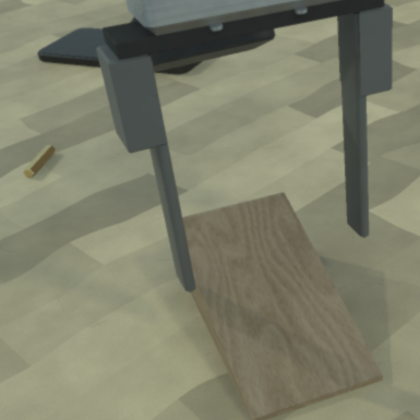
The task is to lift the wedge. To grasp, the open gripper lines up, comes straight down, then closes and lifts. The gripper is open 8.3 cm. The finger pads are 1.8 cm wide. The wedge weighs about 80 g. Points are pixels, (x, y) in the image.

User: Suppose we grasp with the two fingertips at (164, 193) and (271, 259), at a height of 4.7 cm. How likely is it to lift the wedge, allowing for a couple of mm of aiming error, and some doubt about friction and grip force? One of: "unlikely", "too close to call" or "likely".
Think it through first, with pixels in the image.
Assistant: Way in: clear.
Between the pads: nothing. They close 1.2 cm short of it.
Answer: unlikely
